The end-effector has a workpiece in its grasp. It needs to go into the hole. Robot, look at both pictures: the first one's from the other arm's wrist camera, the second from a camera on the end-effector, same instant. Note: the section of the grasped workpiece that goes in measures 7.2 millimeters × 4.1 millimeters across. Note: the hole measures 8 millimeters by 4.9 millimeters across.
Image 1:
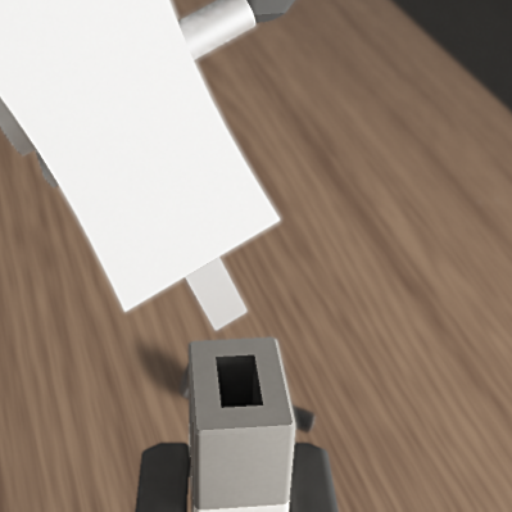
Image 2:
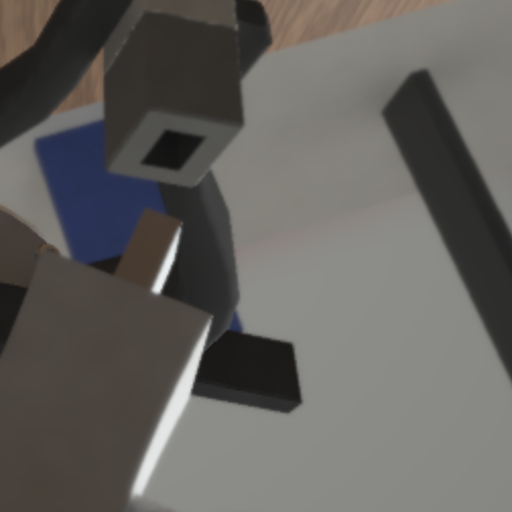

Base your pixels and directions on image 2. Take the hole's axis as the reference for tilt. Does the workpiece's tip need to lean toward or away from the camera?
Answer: It needs to lean toward the camera.

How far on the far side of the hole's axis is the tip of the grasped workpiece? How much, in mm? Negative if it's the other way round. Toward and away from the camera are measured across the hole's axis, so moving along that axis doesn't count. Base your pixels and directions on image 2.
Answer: -2

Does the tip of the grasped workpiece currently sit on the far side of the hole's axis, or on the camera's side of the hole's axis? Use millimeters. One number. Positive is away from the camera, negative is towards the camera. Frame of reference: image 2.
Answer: -2

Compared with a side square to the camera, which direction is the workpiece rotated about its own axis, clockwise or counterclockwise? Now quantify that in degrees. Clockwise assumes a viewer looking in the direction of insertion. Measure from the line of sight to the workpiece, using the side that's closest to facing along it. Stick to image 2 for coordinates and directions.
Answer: 7° counterclockwise

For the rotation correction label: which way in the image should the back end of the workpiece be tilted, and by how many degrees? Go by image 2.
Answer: Right, 21°

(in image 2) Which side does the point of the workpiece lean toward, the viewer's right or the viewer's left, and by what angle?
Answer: The viewer's right, 21°

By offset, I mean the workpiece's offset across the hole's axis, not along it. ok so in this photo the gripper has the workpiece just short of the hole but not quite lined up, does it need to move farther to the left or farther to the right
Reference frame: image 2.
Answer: farther to the right

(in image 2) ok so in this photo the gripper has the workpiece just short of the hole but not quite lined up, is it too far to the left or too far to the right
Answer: too far to the left

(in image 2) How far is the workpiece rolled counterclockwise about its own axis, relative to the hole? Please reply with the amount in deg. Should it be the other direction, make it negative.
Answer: +16

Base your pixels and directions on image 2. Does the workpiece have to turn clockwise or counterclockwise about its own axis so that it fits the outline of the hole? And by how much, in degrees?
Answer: 16° clockwise
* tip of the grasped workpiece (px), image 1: [220, 304]
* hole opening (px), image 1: [238, 380]
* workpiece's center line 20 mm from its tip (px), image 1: [146, 167]
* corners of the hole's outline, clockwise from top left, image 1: [215, 356], [254, 354], [263, 405], [221, 407]
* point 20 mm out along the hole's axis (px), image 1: [243, 245]
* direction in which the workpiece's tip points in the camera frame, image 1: [0.38, 0.79, 0.48]
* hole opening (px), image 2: [172, 150]
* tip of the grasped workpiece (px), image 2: [160, 232]
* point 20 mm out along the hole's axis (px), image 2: [179, 314]
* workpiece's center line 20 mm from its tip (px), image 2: [90, 389]
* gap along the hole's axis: 11 mm
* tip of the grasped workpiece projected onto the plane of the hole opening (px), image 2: [157, 143]
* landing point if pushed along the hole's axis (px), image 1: [219, 375]

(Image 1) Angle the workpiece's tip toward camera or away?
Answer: toward
